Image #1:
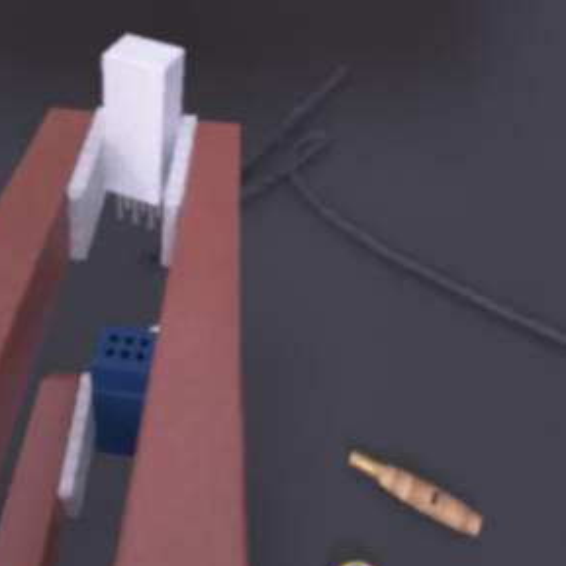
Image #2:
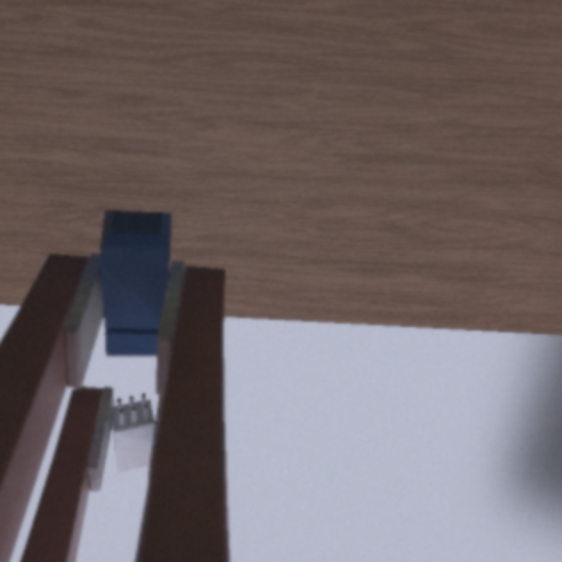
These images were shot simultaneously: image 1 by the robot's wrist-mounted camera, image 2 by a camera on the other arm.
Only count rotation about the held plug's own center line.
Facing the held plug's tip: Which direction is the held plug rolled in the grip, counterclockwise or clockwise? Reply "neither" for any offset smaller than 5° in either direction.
counterclockwise

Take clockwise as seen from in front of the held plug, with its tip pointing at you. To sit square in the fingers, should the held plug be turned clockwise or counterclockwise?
clockwise

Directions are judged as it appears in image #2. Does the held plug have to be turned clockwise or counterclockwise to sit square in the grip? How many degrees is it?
18° clockwise
